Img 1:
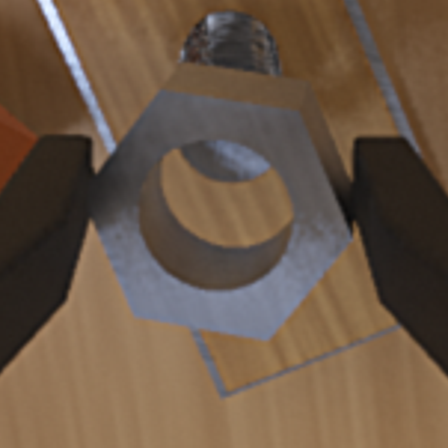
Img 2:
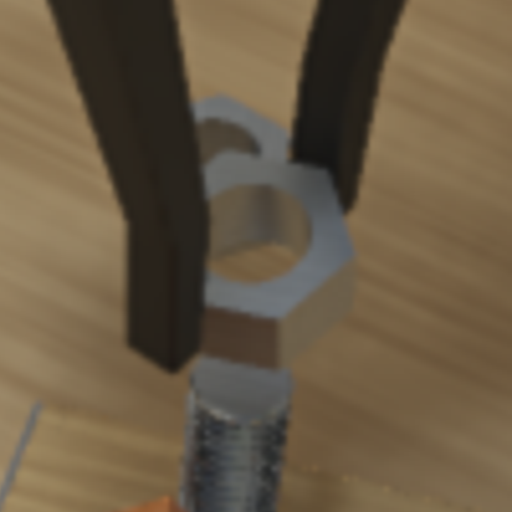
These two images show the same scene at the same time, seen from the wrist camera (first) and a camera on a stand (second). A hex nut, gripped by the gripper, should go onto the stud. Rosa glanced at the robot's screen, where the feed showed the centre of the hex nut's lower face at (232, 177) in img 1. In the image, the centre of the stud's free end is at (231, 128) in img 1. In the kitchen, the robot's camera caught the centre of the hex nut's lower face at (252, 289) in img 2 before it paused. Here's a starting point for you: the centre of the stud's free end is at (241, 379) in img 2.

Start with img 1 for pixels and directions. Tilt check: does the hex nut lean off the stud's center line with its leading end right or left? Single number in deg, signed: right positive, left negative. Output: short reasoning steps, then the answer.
Leading end at (232, 177)
10 mm back along its center line: (219, 205)
If it were straight, that would be at (232, 205)
The difference has a component of 13.1 px left
At about 9.17 px/mm, that's 13.1 / 9.17 = 1.4 mm
Its rear end leans asin(1.4 / 10) = 8° that way, so its leading end points right
Final answer: 8
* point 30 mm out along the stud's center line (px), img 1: (232, 203)
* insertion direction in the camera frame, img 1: [0.00, -0.17, 0.98]
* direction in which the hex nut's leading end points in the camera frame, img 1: [0.15, -0.17, 0.97]
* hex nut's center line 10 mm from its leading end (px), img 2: (252, 248)
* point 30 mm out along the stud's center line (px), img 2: (257, 243)
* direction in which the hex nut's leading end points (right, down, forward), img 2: [0.09, 0.44, 0.90]
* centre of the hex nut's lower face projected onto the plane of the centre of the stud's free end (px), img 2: (242, 379)
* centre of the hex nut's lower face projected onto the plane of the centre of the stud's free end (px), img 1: (231, 130)
